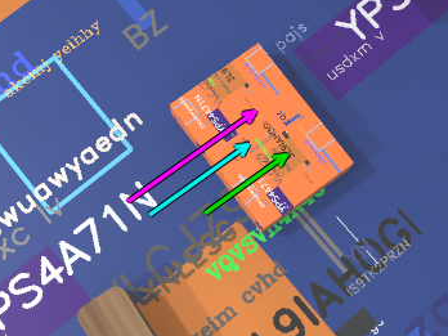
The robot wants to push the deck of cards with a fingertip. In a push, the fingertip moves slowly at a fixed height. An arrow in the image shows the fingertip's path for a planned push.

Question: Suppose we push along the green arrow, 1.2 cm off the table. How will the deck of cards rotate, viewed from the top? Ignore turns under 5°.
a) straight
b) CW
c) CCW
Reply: c
